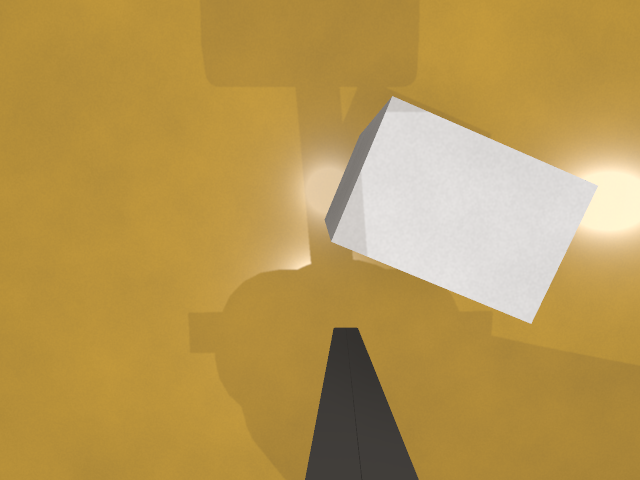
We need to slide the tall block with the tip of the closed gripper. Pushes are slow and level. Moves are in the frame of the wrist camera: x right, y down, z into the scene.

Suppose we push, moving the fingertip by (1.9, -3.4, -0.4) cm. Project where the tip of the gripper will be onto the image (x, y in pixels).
(403, 233)

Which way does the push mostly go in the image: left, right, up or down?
up

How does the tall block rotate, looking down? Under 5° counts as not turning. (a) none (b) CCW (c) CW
a

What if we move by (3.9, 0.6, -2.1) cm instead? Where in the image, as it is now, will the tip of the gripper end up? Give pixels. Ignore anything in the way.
(484, 372)
